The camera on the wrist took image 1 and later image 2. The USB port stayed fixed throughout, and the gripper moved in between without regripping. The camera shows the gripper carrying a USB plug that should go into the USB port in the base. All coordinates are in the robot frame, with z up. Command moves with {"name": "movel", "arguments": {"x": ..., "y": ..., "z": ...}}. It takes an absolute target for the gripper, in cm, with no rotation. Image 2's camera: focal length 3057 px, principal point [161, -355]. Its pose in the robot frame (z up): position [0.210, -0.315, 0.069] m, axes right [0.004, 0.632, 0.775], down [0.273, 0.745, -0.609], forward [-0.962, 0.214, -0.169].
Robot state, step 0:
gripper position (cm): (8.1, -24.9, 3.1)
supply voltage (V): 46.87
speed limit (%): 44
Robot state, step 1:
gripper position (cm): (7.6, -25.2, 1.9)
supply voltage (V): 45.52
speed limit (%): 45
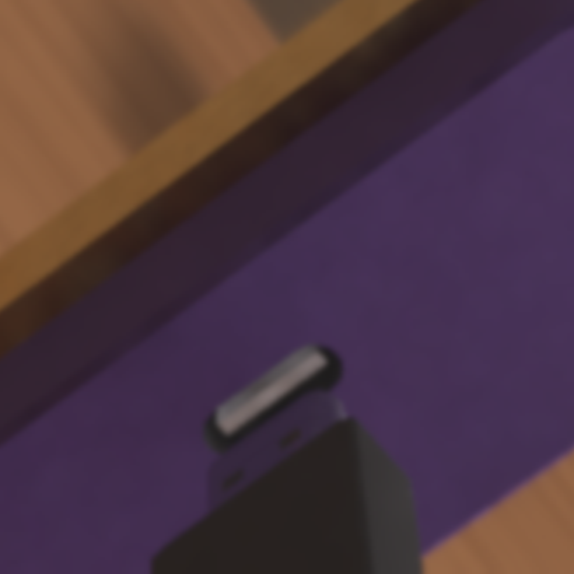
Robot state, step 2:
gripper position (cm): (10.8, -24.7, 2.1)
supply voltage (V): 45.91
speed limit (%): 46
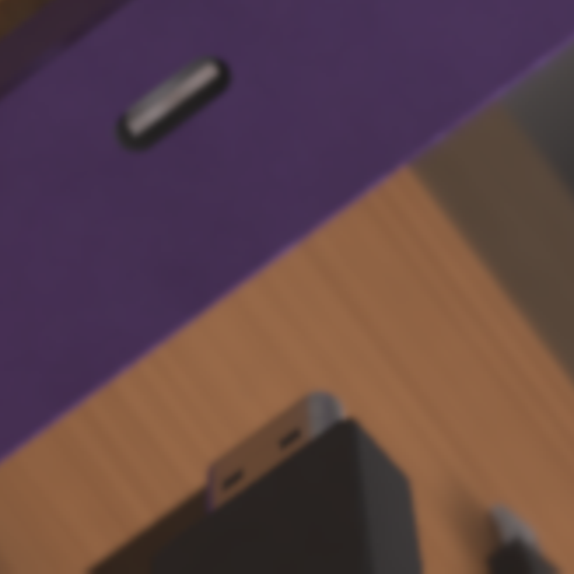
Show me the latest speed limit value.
46%
